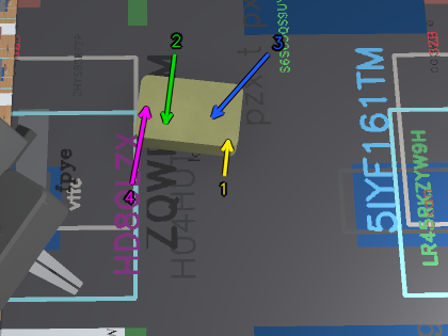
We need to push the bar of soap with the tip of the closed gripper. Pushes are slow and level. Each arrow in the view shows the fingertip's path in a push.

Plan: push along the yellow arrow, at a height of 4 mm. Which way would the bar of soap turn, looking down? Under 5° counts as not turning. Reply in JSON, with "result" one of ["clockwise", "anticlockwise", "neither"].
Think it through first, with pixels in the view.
The push goes from (224, 174) to (228, 141).
In the view, it goes mostly up.
The center of mass is at (189, 116).
The push's line passes right of the center of mass.
Pushing up, right of the center of mass, turns it counterclockwise.
Answer: {"result": "anticlockwise"}
